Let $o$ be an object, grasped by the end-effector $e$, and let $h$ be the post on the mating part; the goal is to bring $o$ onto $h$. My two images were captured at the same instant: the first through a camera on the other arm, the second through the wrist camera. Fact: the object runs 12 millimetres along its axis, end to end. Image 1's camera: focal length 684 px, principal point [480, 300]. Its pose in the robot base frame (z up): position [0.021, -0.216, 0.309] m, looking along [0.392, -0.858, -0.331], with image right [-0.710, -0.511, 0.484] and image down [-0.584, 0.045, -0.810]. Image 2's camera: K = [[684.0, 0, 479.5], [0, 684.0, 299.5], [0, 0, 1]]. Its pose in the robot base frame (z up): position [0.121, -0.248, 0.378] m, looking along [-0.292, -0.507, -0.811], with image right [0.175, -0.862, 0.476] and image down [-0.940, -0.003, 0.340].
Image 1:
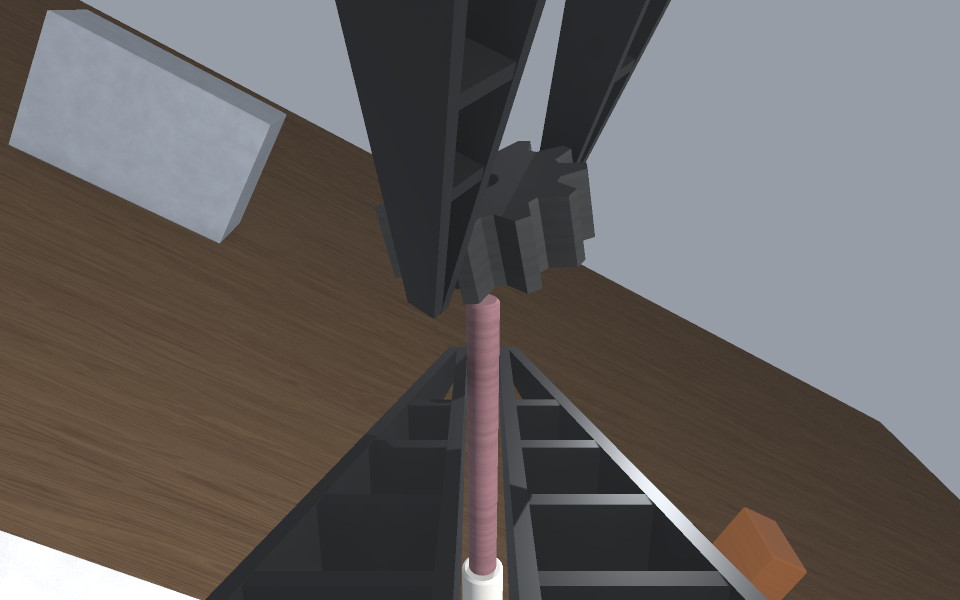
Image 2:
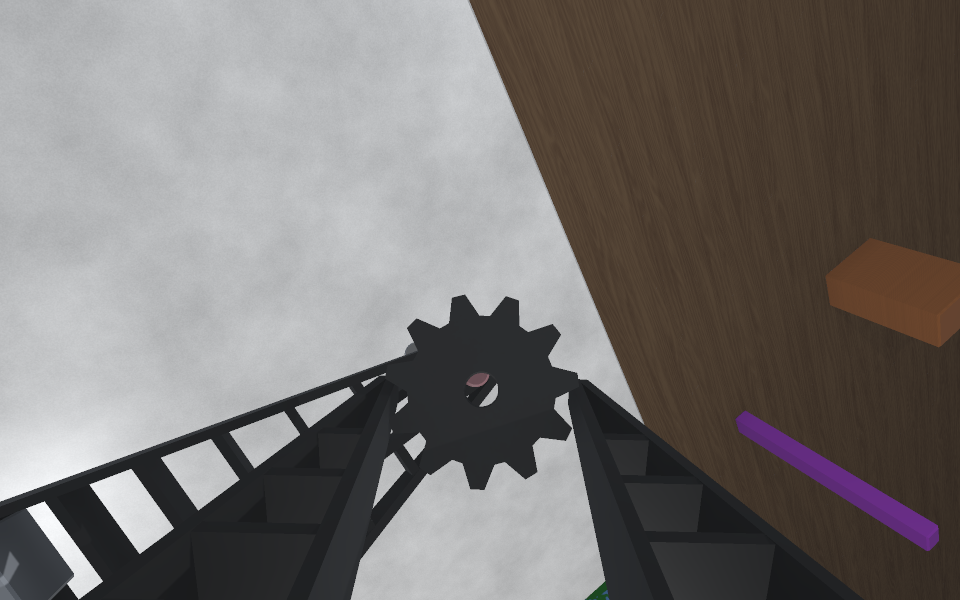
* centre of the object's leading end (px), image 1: [492, 247]
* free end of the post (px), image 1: [483, 299]
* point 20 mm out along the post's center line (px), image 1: [483, 185]
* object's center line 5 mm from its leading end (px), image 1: [487, 220]
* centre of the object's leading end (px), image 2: [481, 389]
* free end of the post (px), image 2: [476, 372]
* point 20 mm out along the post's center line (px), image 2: [498, 379]
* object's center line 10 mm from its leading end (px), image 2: [481, 389]
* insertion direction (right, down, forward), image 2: [-0.20, 0.04, 0.98]
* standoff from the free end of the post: 10 mm
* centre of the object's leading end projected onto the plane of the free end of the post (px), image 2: [471, 385]
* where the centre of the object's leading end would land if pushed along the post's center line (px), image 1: [492, 304]
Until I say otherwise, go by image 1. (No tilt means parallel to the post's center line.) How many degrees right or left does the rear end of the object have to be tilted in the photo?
11° right.
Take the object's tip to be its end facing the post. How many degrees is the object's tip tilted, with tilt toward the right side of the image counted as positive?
11°
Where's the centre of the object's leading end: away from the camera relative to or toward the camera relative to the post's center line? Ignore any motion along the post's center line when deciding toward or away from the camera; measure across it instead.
toward
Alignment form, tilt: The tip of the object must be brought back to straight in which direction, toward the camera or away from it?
The tip must be brought back 7° toward the camera.
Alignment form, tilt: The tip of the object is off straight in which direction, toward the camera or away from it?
The tip is off straight by 7° away from the camera.
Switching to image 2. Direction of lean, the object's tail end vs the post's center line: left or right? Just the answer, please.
left
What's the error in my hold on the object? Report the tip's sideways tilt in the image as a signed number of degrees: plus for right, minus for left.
12°
